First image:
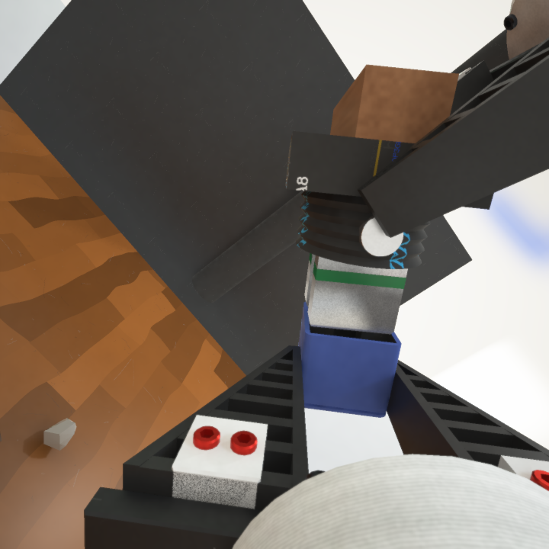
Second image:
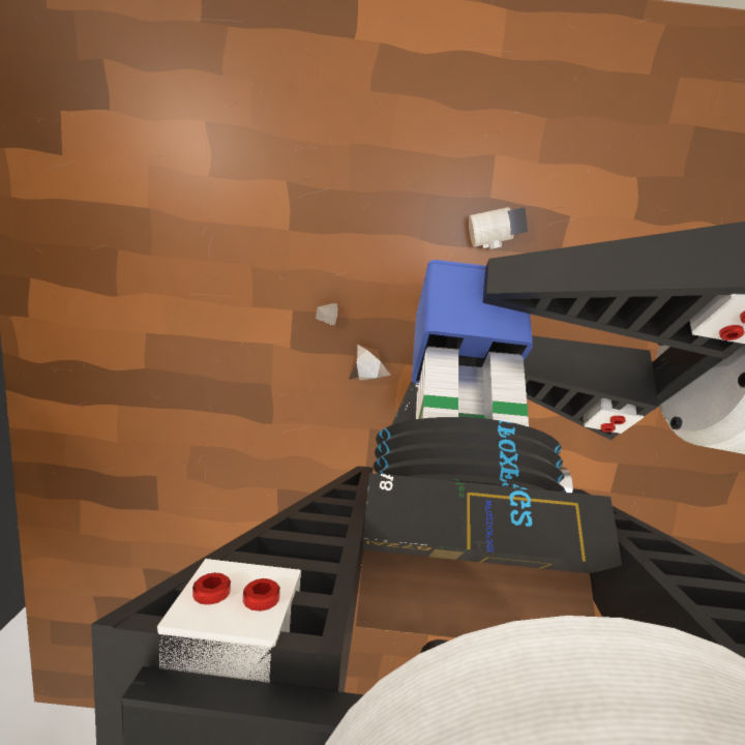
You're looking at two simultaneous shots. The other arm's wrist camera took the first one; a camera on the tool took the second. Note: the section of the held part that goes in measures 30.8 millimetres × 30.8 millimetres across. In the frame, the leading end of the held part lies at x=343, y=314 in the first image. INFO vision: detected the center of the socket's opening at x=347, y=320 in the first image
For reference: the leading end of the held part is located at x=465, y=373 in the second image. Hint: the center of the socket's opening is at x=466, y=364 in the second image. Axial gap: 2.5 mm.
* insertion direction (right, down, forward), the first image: [-0.10, 0.96, 0.27]
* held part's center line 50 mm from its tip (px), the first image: x=365, y=188
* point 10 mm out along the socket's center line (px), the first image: x=351, y=297
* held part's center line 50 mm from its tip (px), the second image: x=466, y=519
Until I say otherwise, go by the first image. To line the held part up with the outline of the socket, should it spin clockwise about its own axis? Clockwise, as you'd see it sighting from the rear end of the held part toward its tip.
yes
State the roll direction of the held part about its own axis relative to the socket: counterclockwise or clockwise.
counterclockwise
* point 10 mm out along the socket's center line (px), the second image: x=466, y=389
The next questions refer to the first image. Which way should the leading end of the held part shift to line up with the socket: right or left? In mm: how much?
right, 1.7 mm
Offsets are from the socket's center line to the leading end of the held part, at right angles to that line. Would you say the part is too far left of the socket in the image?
Yes
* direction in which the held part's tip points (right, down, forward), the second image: [0.10, -0.86, 0.50]
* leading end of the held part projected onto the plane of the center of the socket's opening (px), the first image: x=342, y=320
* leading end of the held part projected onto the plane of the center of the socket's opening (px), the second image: x=465, y=367
